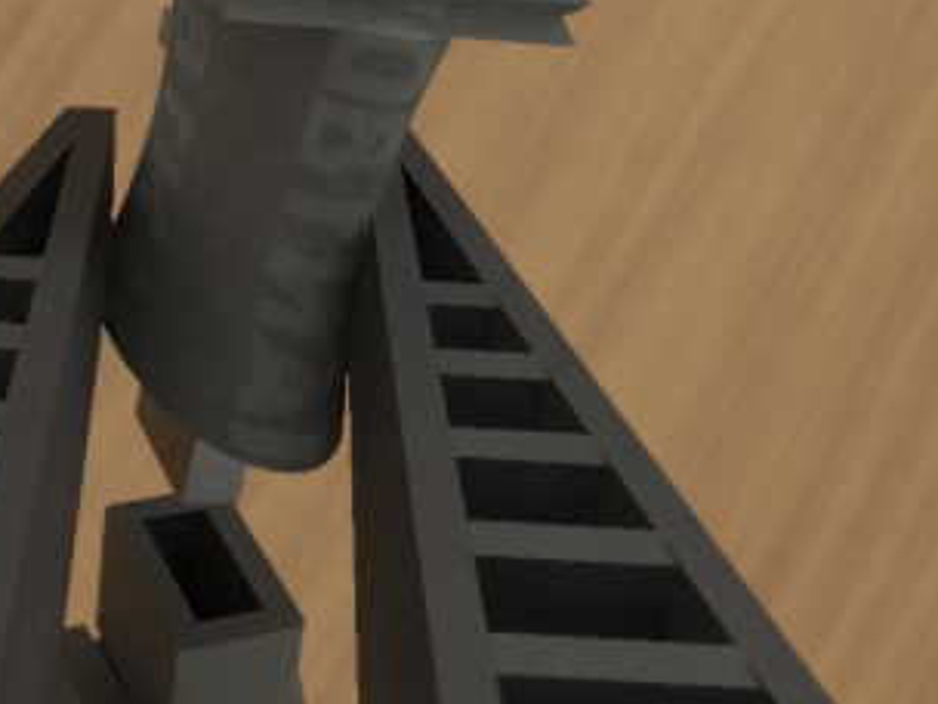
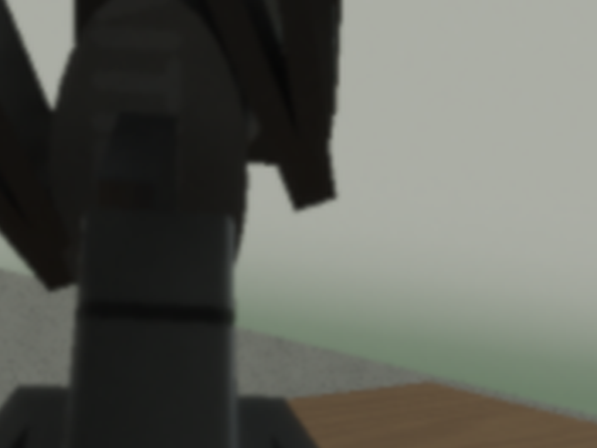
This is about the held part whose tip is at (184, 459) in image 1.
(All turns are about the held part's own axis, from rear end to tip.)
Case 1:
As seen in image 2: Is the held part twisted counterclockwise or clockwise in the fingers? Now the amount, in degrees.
clockwise, 21 degrees

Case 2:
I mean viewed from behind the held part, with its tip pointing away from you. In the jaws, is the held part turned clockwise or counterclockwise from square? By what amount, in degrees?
counterclockwise, 21 degrees

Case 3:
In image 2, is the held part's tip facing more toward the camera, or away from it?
toward
